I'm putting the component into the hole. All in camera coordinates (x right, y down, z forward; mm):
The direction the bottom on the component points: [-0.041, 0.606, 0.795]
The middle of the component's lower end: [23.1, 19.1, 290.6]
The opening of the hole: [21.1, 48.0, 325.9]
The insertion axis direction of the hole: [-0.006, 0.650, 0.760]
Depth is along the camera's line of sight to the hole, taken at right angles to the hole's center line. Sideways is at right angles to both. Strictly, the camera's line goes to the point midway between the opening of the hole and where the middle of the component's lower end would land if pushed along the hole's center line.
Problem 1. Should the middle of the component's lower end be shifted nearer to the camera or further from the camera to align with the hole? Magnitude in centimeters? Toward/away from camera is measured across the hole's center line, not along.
0.07 cm further
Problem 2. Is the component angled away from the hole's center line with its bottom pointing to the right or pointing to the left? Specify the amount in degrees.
2.4 degrees left
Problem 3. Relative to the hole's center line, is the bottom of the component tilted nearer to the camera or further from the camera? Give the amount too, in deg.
2.9 degrees further
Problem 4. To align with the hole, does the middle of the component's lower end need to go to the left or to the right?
Left
